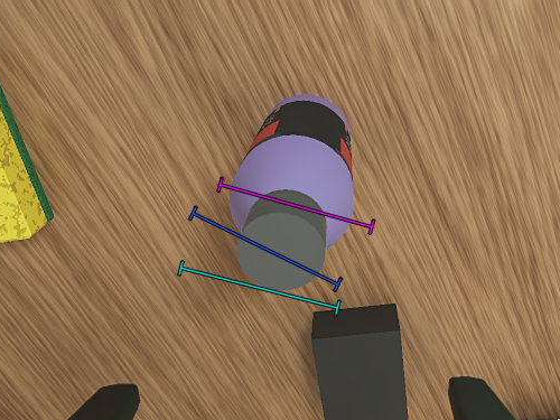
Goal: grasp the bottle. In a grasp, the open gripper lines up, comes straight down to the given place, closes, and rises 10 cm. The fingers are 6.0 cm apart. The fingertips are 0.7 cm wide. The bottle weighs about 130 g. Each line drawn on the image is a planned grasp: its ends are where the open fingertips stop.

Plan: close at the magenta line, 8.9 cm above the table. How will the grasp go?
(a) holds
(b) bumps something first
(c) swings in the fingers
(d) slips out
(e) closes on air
a
